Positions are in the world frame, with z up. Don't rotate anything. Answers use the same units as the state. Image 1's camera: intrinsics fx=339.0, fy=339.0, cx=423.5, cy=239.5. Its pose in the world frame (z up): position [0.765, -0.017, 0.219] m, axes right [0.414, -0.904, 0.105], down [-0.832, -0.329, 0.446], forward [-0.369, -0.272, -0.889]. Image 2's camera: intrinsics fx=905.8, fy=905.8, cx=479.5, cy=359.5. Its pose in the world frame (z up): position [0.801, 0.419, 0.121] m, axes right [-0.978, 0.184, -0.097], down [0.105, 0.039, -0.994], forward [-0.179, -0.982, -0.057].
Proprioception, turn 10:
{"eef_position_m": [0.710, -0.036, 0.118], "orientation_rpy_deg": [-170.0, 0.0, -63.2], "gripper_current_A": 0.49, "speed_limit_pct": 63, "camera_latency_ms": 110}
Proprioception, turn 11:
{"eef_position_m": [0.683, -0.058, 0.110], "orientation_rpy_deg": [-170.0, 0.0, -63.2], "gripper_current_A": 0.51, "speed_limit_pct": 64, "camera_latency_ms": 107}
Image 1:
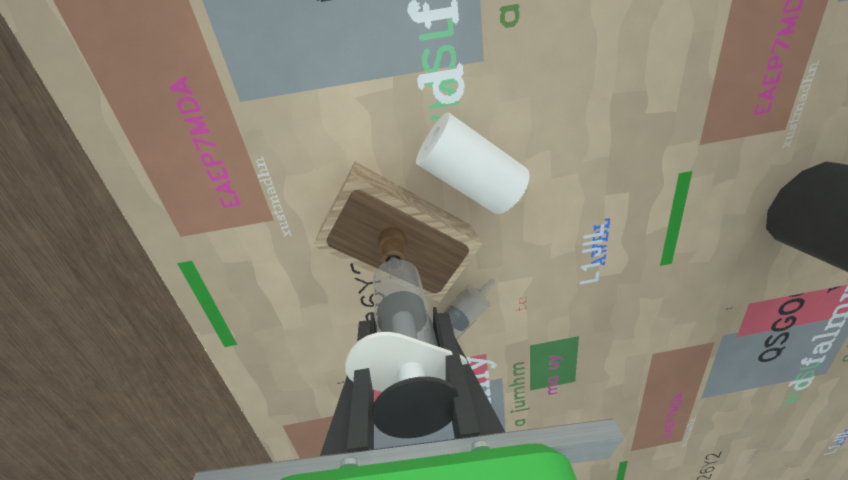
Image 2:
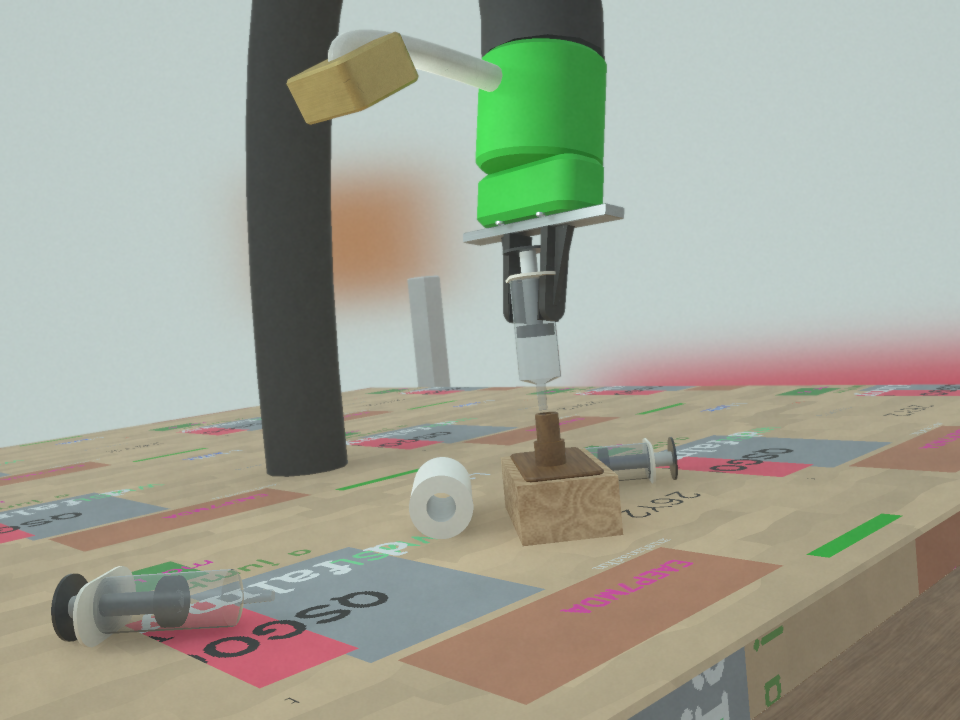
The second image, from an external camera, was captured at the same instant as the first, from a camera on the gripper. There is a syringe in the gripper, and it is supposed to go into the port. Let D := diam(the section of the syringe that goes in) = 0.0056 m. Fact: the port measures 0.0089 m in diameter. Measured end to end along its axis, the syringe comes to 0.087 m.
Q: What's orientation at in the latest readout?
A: [-170.0, 0.0, -63.2]
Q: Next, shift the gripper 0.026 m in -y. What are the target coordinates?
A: [0.683, -0.084, 0.110]
